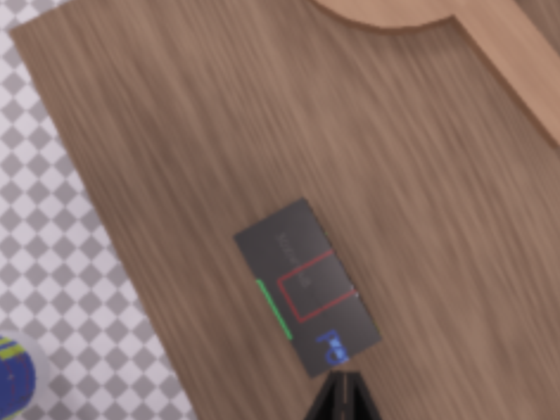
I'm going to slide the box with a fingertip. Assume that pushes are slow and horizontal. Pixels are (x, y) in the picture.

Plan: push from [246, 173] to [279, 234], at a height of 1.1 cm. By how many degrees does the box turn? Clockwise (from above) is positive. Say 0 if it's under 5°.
0
